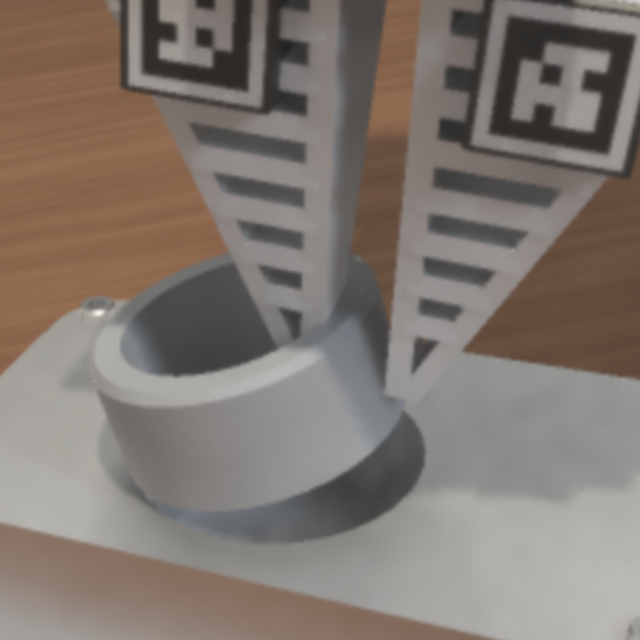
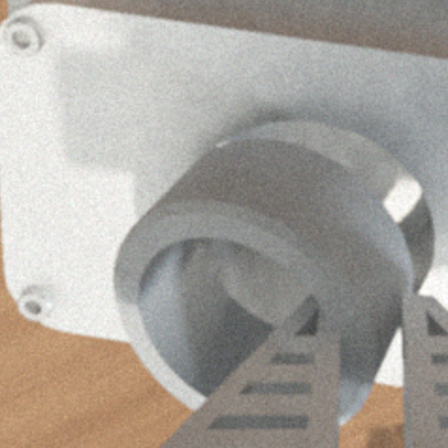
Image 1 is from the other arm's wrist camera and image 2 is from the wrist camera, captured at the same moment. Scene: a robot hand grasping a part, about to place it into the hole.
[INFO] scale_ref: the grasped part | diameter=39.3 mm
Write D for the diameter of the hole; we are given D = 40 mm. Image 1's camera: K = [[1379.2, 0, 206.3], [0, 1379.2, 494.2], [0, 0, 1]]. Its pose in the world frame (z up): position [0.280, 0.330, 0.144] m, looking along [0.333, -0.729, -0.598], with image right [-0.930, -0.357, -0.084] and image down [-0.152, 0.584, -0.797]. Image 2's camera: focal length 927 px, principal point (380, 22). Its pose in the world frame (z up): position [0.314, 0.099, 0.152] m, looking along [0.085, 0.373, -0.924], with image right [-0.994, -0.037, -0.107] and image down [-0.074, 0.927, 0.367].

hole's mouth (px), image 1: (279, 452)
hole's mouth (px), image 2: (306, 235)
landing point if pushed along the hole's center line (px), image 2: (294, 234)
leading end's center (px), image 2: (287, 254)
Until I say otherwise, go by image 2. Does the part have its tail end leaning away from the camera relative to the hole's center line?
yes
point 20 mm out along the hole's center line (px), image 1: (271, 327)
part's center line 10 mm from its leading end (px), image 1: (243, 360)
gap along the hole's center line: 5.0 mm
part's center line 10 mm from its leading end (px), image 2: (258, 296)
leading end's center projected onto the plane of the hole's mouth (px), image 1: (266, 451)
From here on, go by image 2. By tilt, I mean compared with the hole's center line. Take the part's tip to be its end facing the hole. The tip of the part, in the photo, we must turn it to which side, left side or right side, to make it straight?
left
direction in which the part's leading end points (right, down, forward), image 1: [0.30, 0.79, 0.54]
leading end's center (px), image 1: (264, 421)
